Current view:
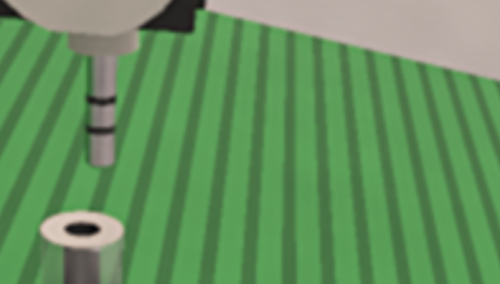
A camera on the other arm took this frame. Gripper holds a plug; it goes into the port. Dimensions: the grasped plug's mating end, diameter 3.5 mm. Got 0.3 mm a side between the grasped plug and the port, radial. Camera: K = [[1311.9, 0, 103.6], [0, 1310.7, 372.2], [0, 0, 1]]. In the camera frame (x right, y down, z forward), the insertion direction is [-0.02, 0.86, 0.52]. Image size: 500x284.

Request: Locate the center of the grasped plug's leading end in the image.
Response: [99, 165]
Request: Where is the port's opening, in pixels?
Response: [82, 229]
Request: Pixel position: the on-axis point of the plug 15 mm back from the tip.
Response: [102, 37]
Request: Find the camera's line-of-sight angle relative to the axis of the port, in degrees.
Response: 65.0 deg
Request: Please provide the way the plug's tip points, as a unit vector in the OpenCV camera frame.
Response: [-0.03, 0.87, 0.49]
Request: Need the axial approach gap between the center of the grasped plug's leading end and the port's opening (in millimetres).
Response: 2 mm
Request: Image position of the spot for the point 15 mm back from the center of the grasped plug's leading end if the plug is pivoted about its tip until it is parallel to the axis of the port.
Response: [101, 38]
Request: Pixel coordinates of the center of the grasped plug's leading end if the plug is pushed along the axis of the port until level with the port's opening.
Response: [98, 179]
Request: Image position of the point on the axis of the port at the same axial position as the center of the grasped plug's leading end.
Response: [82, 213]
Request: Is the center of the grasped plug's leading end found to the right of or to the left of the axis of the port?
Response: Right
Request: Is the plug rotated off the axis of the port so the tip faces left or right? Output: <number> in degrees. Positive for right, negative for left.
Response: -0.3
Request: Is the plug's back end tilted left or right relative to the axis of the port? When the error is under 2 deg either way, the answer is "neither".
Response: neither
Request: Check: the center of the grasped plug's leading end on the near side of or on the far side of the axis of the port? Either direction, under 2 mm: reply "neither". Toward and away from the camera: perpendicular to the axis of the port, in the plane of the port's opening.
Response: Far side
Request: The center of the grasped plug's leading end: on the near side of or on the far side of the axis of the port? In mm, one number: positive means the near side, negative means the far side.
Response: -14
